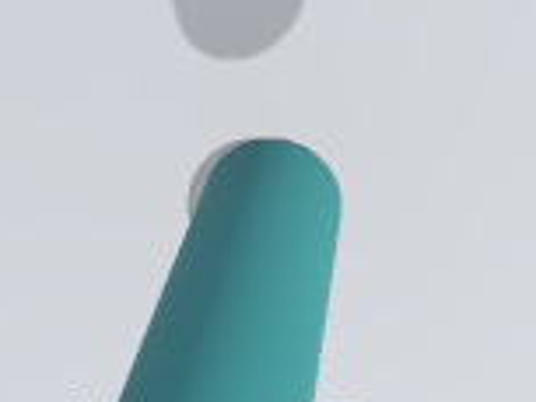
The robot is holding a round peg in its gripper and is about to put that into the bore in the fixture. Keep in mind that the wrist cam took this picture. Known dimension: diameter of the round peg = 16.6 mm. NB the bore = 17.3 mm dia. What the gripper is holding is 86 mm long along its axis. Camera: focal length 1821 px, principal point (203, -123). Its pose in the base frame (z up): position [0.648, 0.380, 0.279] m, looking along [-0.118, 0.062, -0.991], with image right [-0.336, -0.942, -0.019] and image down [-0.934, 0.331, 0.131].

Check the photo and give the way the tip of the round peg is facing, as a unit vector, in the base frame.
[-0.03, -0.10, -0.99]
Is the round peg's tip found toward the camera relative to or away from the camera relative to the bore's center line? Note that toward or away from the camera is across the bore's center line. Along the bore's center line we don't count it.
toward
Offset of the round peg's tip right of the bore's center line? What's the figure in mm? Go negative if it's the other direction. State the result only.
2.1
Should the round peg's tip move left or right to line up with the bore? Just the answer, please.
left
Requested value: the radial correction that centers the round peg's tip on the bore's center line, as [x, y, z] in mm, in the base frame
[-3.8, 3.3, 0.0]
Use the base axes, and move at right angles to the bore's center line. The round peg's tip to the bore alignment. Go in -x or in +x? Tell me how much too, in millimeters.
-x, 3.8 mm
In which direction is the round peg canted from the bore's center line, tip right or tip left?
right
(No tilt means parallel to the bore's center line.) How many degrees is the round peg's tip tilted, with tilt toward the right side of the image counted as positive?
6°
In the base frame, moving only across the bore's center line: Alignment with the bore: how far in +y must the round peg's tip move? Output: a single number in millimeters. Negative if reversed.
3.3
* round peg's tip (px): (272, 205)
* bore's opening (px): (255, 203)
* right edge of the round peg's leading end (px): (341, 204)
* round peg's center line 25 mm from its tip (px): (252, 278)
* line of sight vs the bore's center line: 18°
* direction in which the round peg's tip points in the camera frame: [0.12, -0.13, 0.98]
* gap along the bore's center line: 15.2 mm
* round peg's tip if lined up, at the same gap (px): (256, 242)
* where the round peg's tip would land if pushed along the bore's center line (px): (270, 168)
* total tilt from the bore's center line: 6°
